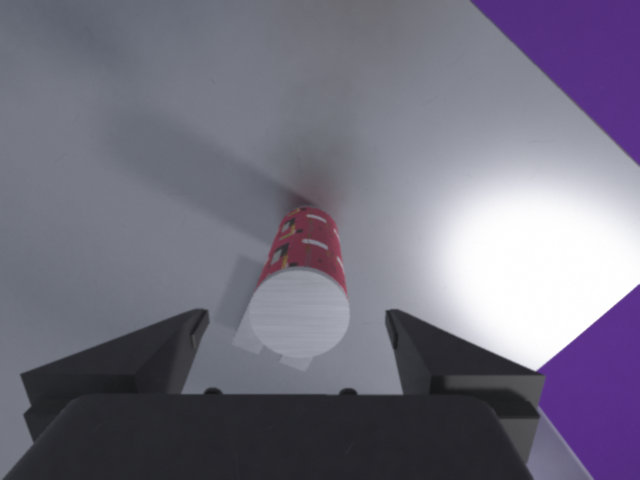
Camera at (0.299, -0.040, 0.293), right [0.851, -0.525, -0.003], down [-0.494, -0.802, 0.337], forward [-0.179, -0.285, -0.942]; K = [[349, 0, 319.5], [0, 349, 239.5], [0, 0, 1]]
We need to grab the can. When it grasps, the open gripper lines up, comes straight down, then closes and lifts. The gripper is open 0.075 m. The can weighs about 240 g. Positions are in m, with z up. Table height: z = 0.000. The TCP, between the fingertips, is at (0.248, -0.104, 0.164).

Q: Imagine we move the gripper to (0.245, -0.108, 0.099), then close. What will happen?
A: It's held firmly, and lifts cleanly.

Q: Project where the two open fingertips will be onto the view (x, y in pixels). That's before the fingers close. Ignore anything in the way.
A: (242, 265) and (366, 265)

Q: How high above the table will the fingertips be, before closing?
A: 0.099 m
